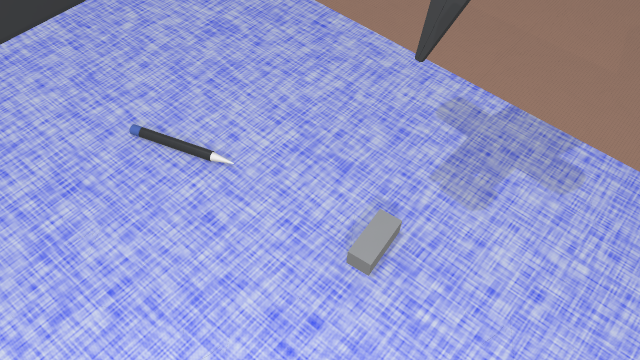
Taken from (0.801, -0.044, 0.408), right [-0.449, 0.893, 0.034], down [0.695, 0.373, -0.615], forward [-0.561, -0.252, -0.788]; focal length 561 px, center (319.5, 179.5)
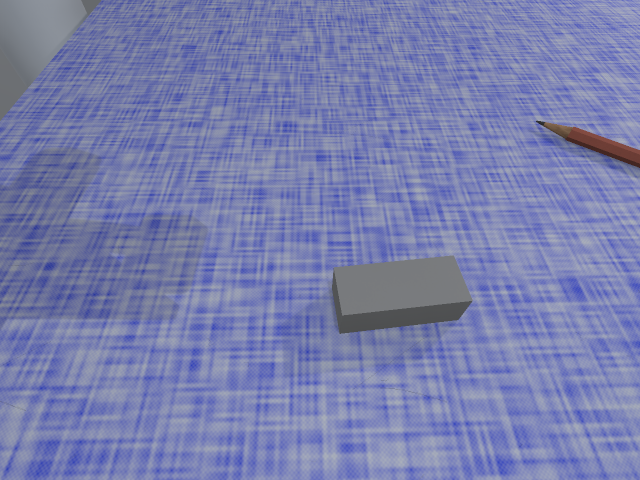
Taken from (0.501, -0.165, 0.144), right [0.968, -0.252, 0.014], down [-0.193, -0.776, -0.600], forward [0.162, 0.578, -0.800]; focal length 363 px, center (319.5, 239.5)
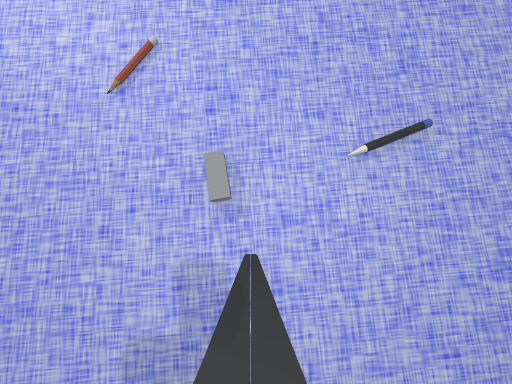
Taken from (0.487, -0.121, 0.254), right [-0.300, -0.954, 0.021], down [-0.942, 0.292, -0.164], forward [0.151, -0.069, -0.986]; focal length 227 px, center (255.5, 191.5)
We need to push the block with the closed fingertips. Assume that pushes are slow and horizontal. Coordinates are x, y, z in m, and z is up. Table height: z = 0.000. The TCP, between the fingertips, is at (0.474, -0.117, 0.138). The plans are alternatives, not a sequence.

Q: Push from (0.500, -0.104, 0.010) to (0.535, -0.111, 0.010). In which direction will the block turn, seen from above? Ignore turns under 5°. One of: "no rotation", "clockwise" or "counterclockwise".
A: counterclockwise

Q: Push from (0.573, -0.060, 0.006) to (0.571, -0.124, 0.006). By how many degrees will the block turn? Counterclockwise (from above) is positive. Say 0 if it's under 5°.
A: -57

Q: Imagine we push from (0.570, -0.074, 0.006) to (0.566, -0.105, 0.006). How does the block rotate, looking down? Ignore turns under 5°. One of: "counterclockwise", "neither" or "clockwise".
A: clockwise
